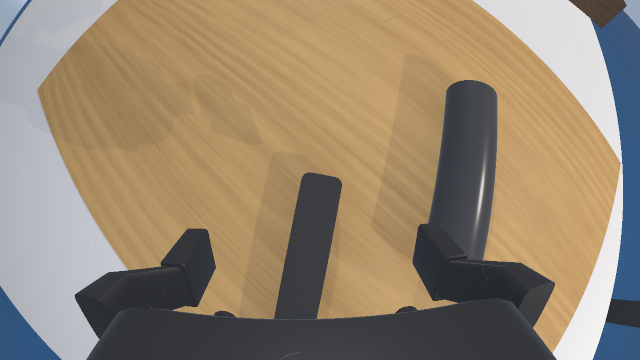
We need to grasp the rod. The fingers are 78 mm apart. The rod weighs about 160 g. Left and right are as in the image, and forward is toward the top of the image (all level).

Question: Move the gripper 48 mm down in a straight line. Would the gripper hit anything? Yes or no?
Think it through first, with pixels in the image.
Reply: Path of the gripper's tip: (313, 250) to (313, 246)
Height above the table: 81 mm to 34 mm
Nothing is in the way.
Answer: No
